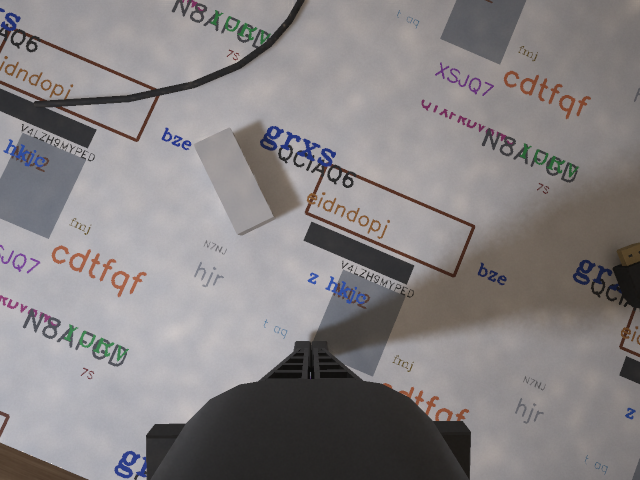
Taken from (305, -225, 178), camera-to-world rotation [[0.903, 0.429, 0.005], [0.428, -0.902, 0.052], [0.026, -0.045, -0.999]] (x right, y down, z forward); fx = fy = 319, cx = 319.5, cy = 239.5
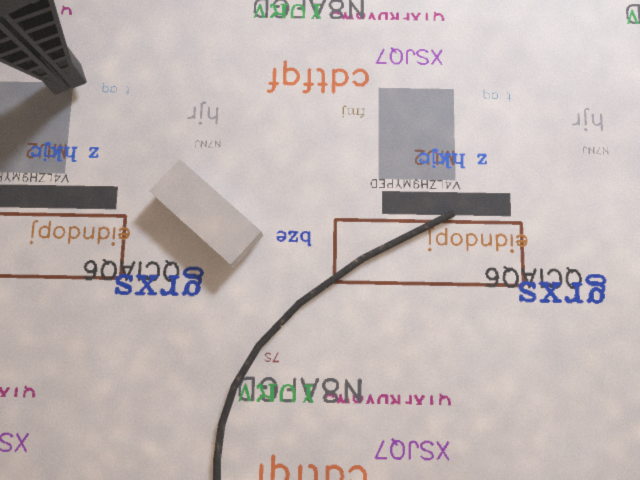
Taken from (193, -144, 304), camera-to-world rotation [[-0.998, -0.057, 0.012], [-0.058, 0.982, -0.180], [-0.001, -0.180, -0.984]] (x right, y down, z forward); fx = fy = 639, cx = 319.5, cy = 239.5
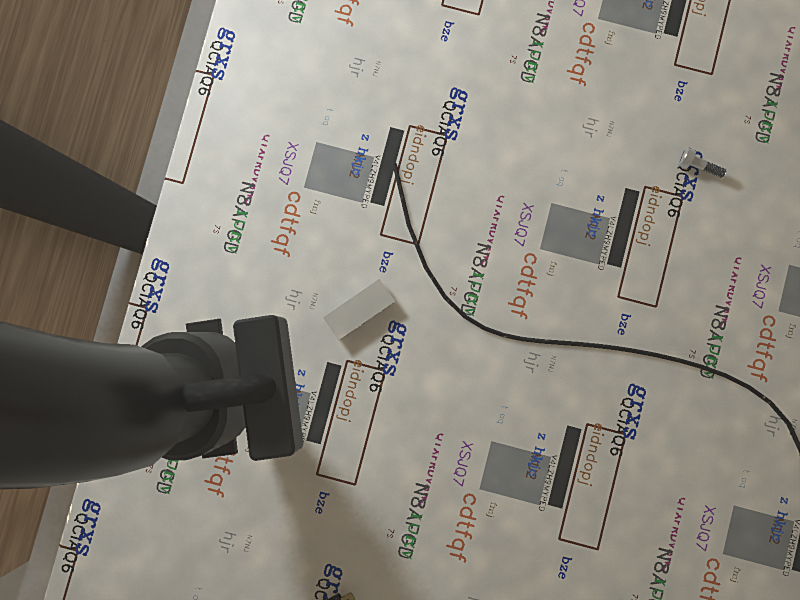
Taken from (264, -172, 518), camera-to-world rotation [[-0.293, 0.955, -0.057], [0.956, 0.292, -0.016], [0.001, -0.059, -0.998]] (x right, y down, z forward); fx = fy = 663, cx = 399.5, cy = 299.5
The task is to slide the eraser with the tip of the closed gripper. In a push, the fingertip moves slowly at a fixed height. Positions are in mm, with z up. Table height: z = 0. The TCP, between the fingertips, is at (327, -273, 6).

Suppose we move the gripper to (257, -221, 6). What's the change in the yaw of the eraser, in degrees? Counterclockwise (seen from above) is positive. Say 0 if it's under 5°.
-20
